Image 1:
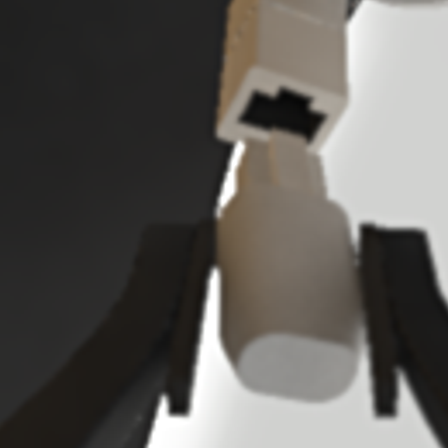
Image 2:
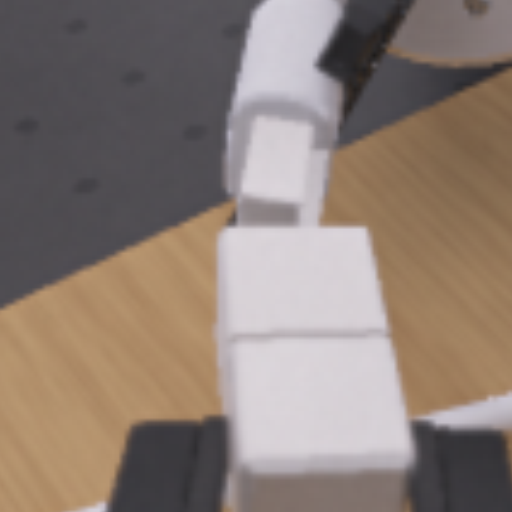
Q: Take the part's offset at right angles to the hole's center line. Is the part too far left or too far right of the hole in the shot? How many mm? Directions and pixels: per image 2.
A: Left, 2 mm
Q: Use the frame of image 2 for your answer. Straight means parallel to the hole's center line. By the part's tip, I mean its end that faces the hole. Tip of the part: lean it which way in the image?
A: Right
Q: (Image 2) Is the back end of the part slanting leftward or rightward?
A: It slants rightward.
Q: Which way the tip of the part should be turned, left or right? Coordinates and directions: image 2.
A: It should be turned to the right.
